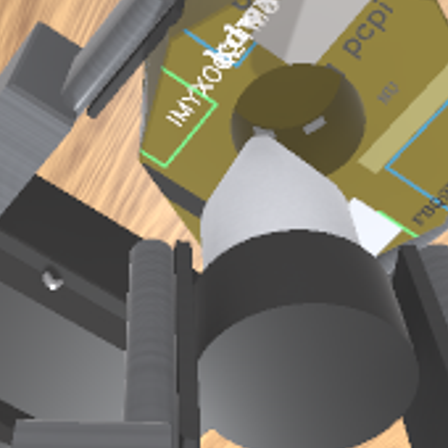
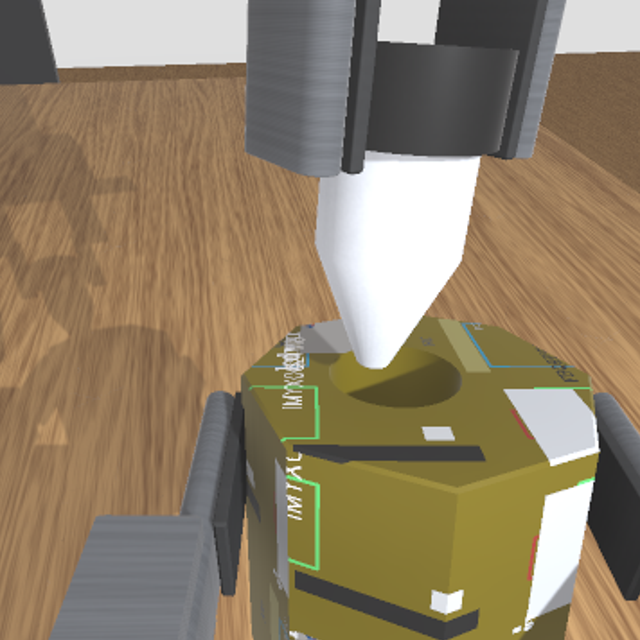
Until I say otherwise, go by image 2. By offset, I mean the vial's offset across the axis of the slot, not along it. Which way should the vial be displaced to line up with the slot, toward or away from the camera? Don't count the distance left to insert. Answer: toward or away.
away
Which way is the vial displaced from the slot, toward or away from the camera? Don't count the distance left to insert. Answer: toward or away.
toward
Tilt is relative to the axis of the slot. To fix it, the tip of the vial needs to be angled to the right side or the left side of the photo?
It needs to be angled to the right side.
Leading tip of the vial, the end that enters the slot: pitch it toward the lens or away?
Toward the lens
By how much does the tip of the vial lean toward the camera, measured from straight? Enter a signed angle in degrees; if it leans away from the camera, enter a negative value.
-4°
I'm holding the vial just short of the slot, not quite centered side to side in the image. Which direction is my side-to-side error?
Leftward.
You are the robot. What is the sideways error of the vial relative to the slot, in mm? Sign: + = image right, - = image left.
-4.2 mm
